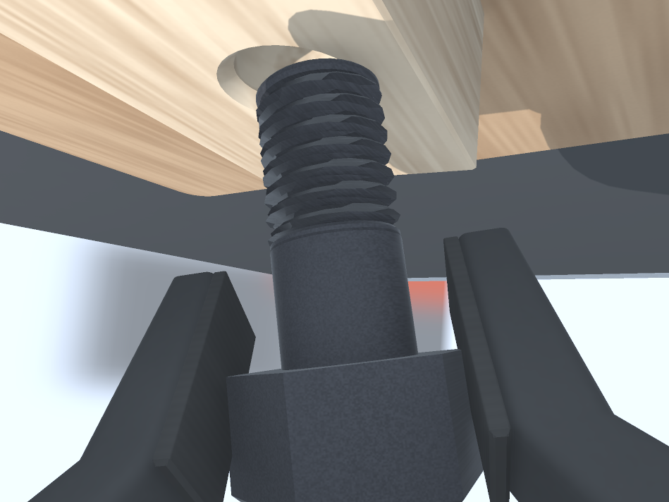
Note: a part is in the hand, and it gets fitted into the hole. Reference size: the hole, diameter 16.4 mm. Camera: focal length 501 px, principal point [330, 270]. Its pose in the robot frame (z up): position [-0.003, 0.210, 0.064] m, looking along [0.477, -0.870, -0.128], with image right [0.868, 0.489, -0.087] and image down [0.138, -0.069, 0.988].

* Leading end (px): [317, 92]
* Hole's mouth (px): [293, 88]
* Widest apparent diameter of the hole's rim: 122 px
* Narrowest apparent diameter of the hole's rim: 58 px
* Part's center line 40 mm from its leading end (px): [357, 423]
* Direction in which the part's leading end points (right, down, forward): [-0.12, -0.98, 0.16]
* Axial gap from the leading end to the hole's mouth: 3.0 mm
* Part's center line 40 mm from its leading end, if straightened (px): [285, 422]
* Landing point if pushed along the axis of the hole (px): [319, 70]

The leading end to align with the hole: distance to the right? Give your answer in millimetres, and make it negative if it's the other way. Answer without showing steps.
-3.2

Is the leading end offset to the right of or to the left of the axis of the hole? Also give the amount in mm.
Right, 3.2 mm

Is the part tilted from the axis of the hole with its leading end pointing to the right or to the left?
Left

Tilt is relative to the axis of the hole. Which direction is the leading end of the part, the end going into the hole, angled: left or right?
left

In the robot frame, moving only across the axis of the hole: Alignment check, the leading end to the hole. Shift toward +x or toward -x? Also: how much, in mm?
-x, 0.6 mm

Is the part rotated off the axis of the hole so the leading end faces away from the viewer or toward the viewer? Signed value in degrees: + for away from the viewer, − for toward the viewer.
+3

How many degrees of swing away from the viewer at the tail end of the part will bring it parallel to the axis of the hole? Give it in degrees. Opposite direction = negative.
+3

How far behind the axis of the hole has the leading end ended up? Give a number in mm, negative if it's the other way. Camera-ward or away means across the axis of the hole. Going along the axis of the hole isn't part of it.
-5.7

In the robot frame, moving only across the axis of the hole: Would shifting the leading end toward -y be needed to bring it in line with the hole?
Yes

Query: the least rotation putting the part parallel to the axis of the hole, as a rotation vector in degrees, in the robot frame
[7, -9, 0]

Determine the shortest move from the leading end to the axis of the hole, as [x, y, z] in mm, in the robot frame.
[-0.6, -6.5, 0.0]

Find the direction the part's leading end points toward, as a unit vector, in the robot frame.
[-0.16, -0.13, -0.98]
